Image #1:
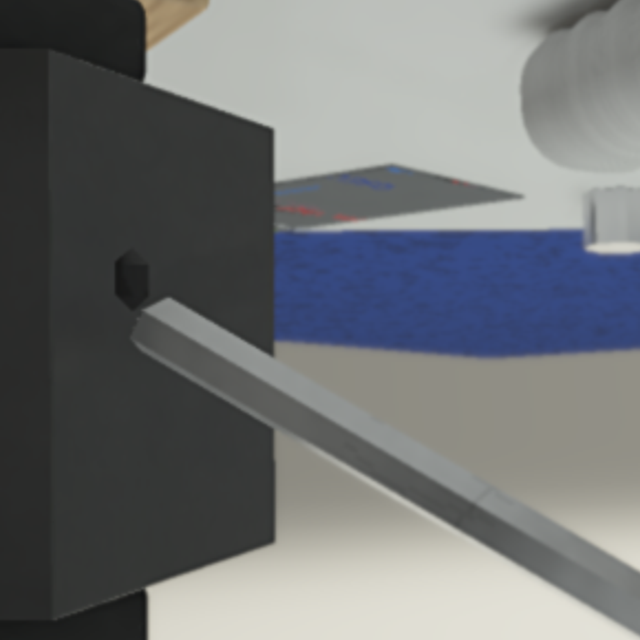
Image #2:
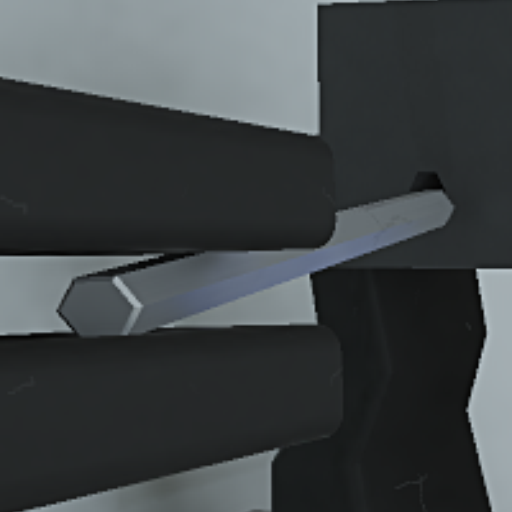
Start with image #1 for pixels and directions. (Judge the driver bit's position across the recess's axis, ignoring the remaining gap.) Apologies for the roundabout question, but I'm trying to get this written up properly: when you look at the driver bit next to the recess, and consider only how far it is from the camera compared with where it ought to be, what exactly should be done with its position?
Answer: Move it farther from the camera
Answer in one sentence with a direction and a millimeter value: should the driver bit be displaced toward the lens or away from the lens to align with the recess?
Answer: It should be displaced 2.0 mm away from the lens.
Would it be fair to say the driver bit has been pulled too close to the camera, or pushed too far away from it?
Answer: pulled
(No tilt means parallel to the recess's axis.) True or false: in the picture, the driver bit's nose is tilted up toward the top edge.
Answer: True
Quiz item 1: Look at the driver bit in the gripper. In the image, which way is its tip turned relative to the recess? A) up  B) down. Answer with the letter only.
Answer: A
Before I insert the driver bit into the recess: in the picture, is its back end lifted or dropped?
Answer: Dropped
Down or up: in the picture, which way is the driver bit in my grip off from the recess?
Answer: down
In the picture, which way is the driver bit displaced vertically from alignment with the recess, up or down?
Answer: Down
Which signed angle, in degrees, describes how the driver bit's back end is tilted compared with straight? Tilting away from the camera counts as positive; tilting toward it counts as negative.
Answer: -7.7°
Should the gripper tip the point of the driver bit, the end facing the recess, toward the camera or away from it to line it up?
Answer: Toward the camera
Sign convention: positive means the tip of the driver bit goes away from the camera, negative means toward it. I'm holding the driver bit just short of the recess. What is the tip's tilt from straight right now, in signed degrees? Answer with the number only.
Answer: 7.7
